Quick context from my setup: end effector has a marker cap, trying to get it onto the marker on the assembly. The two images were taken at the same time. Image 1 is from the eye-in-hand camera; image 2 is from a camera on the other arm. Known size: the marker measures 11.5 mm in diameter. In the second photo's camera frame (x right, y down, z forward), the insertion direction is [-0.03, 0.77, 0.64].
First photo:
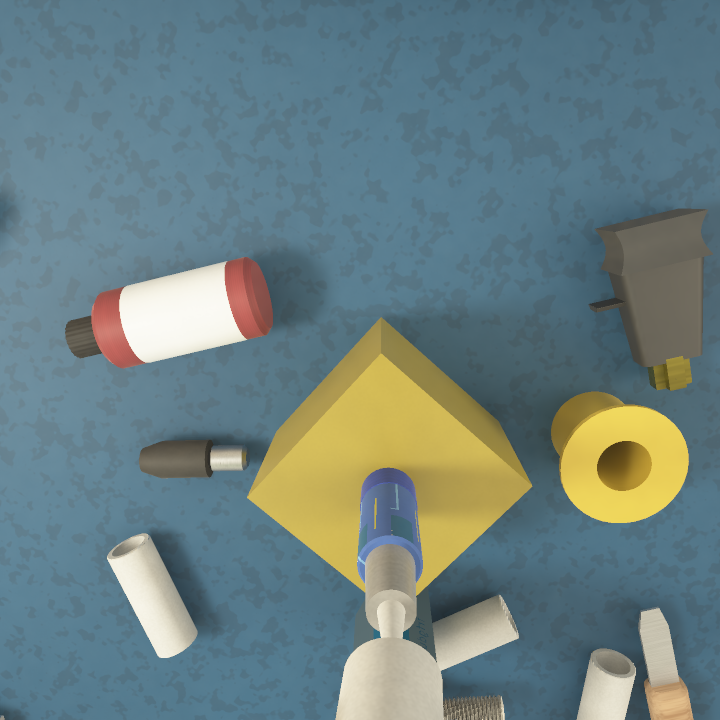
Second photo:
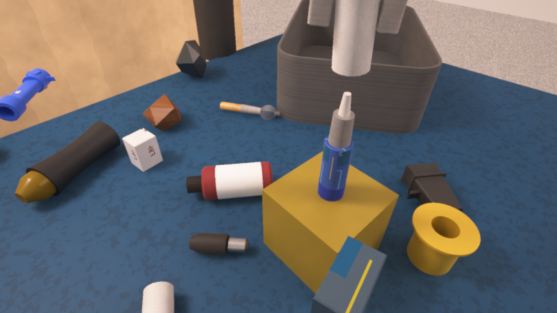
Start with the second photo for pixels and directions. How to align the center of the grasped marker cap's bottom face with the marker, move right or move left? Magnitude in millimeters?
right, 0.6 mm
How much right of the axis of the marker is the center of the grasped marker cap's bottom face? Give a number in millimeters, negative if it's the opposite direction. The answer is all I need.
-0.6
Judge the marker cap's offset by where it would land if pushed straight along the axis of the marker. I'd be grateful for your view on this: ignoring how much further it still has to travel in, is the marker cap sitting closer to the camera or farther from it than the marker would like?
farther
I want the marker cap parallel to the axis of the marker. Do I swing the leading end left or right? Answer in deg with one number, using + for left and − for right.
4
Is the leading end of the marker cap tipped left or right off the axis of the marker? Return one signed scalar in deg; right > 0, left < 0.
4
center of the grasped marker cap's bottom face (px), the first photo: (392, 678)
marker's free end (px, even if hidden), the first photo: (392, 649)
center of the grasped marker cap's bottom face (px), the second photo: (350, 68)
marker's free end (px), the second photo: (347, 93)
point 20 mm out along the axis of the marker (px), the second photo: (355, 50)
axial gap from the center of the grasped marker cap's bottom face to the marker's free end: 11.0 mm
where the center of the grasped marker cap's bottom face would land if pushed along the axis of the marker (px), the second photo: (346, 90)
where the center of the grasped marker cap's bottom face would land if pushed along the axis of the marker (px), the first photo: (391, 635)
